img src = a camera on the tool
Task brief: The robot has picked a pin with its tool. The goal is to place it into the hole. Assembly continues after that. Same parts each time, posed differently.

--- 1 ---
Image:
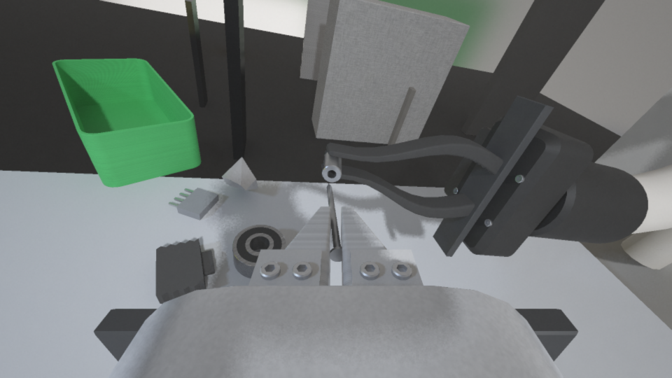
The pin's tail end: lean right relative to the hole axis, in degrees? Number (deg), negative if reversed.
+5
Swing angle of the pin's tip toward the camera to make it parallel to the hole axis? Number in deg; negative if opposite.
+3
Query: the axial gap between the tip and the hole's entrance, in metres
0.005 m

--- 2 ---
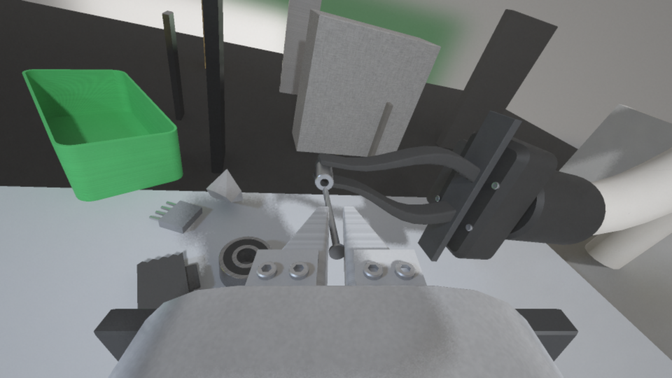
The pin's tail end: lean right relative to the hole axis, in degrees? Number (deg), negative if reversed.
+4
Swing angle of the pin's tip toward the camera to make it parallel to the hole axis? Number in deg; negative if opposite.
+3
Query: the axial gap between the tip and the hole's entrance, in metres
0.007 m

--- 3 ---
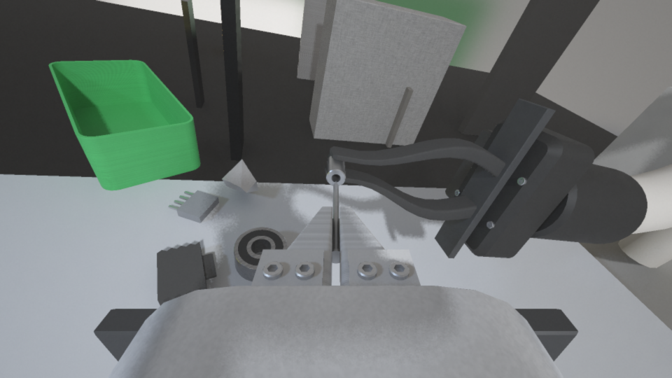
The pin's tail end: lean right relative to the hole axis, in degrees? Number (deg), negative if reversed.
0
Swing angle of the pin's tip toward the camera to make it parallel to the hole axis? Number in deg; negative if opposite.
0
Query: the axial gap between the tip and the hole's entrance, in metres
0.003 m

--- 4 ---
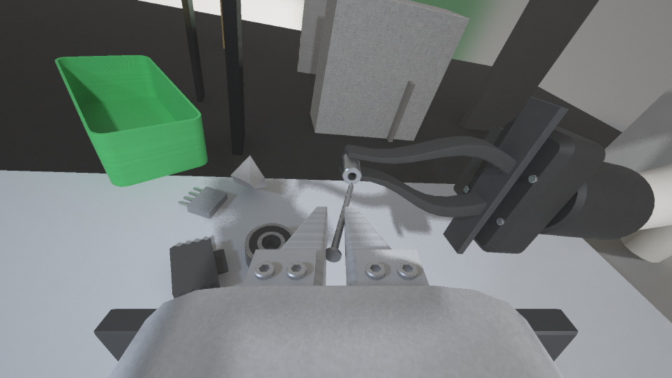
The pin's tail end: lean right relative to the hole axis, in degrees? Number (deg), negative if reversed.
-10
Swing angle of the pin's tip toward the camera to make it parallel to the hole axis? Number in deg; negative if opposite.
+3
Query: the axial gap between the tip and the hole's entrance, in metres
0.006 m

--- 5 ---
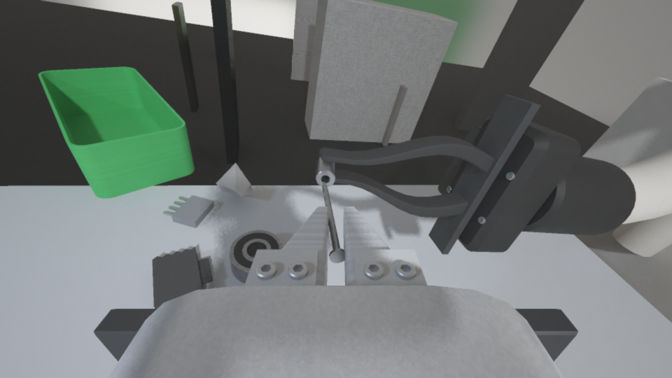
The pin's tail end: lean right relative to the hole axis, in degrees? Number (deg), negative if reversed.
+6
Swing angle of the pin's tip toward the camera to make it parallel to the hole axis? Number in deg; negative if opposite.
0
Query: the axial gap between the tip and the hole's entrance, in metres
0.004 m

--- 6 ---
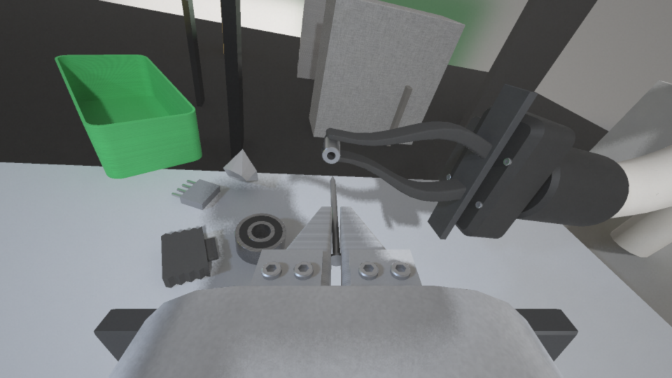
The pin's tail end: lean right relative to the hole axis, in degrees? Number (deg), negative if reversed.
+2
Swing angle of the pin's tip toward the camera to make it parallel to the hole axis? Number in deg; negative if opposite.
-5
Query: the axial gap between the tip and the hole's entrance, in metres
0.018 m
